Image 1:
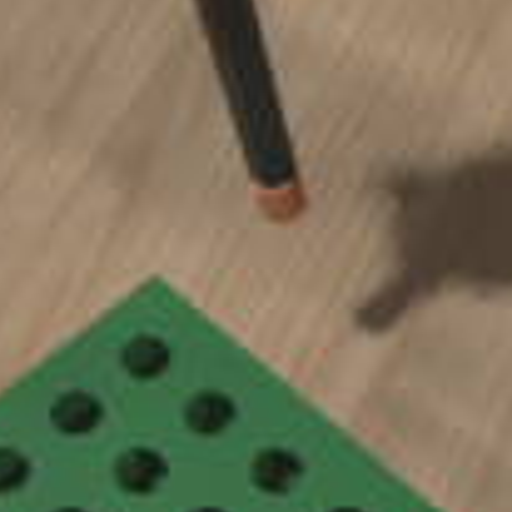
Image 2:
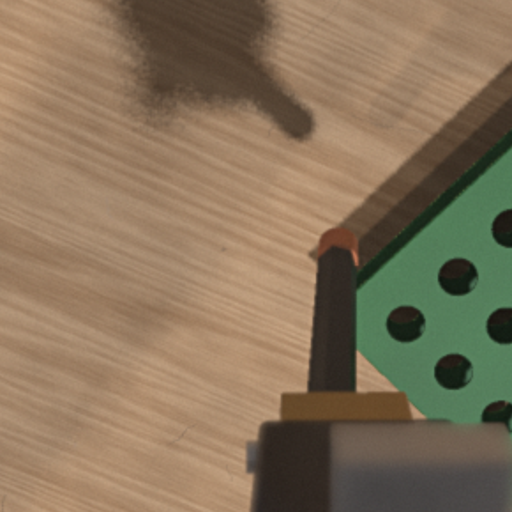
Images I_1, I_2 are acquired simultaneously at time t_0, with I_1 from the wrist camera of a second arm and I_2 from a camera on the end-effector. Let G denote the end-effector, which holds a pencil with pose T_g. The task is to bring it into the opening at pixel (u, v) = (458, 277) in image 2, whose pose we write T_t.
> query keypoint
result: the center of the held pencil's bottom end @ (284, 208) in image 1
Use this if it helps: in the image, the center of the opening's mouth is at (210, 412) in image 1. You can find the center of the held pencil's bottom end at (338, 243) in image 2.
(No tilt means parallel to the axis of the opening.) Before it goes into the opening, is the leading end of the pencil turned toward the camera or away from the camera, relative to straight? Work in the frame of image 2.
toward
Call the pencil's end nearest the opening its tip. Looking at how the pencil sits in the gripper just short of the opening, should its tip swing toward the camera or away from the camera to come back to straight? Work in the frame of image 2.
Its tip should swing 11° away from the camera.
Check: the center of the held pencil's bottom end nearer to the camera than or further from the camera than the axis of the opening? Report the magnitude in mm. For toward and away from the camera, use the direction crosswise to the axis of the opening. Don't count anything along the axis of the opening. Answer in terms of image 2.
25.1 mm nearer
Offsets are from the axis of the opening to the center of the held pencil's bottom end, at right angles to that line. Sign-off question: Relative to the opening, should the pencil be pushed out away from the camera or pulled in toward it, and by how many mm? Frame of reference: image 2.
Out away from the camera, 25.1 mm
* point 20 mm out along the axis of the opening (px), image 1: (206, 364)
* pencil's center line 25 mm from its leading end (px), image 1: (262, 130)
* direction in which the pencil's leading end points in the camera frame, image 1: [0.17, 0.45, 0.88]
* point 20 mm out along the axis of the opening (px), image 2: (465, 296)
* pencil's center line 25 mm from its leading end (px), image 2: (336, 286)
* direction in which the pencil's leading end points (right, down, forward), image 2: [0.04, -0.44, 0.90]
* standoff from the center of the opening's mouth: 28.6 mm
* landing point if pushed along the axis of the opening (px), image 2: (339, 220)
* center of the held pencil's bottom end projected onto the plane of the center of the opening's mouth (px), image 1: (284, 285)
